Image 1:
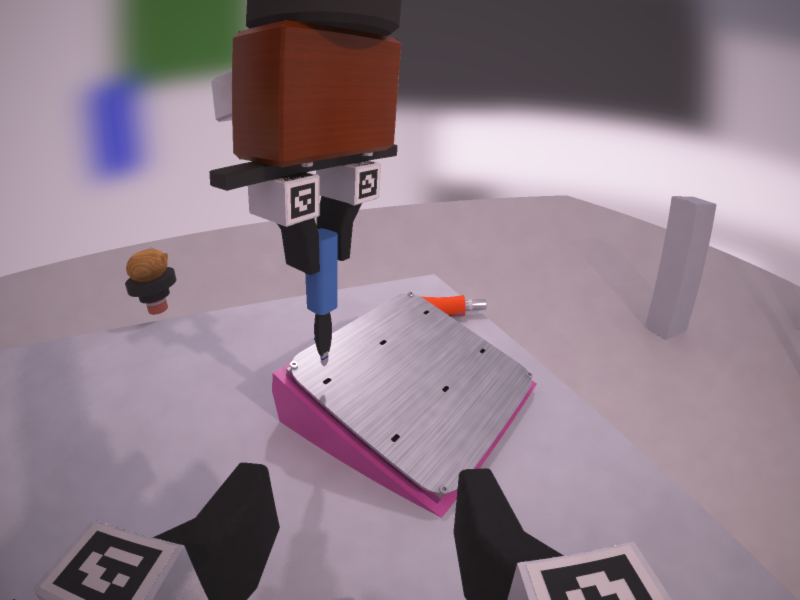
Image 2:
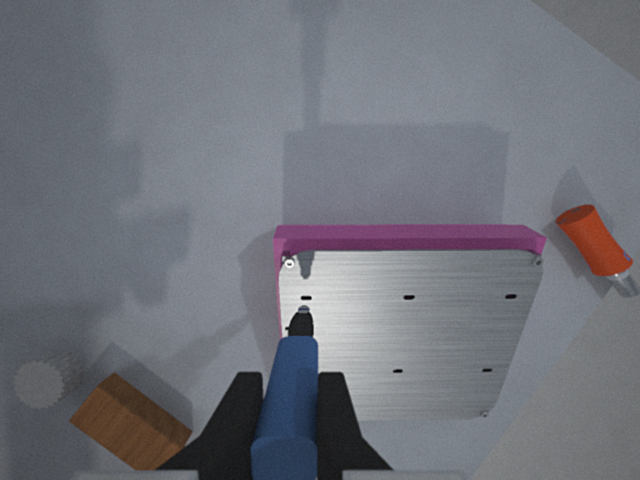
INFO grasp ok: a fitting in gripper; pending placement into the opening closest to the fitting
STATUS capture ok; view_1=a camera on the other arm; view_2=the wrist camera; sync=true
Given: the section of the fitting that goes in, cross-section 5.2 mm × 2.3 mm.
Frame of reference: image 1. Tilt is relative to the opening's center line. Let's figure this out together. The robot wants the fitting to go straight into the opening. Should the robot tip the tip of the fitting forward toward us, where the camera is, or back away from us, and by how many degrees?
Back away from us, 7 degrees.
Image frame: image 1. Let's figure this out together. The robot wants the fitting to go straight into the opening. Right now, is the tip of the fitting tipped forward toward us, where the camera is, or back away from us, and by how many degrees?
Forward toward us, 7 degrees.
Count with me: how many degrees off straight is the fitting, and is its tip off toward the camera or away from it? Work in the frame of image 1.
7 degrees, toward the camera.
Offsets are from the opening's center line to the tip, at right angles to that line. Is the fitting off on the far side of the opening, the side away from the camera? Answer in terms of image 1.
Yes
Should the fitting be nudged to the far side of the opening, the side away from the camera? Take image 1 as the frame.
No
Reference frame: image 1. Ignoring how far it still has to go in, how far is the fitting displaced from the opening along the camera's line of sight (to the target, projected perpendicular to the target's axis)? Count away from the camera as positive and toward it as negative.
+1.5 mm
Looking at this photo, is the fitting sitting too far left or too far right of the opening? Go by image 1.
It's sitting too far left.
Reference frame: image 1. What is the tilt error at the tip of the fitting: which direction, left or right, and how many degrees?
Right, 11°
